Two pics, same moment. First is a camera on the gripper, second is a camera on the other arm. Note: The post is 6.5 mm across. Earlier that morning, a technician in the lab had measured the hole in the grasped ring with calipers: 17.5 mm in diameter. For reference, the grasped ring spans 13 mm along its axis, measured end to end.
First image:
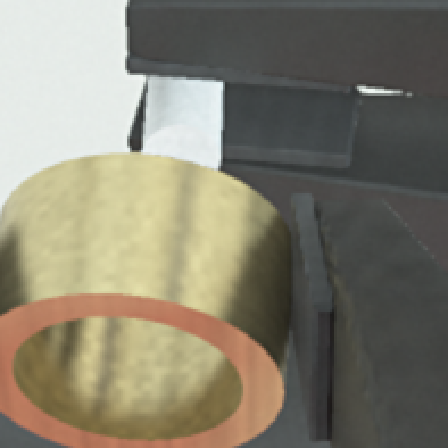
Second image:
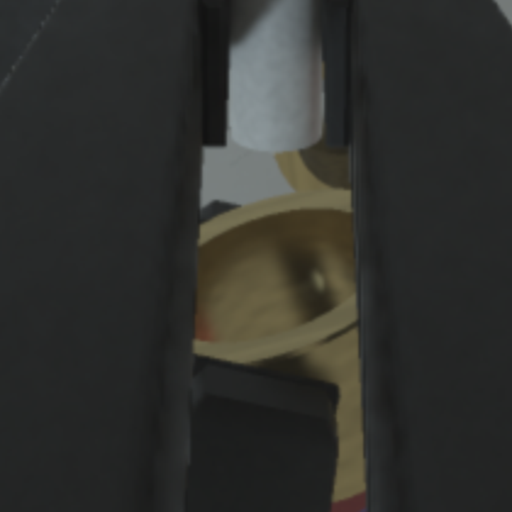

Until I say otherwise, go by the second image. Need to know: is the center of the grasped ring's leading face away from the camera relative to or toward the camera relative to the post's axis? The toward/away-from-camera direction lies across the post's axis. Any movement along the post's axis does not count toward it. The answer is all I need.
away
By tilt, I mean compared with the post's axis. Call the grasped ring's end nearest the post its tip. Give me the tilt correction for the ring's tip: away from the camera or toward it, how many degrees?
Away from the camera, 5°
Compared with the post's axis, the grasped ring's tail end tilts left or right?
right
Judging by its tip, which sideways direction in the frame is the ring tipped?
Left
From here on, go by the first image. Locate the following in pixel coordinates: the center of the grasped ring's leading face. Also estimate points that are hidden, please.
(146, 242)
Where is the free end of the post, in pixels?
(181, 157)
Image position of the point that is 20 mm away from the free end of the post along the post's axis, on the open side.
(172, 311)
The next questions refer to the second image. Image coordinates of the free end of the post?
(276, 133)
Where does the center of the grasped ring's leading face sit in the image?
(269, 272)
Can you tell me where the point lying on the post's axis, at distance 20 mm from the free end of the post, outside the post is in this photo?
(276, 381)
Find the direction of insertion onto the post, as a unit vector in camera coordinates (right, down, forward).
[0.00, -0.96, -0.29]
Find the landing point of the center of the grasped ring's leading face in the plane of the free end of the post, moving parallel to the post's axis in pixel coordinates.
(269, 121)
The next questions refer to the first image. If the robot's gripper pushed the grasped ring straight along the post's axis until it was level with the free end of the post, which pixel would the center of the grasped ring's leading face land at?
(153, 151)
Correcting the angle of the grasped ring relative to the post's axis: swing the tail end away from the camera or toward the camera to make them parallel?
toward
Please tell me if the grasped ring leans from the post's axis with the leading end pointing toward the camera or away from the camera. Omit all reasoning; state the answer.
toward
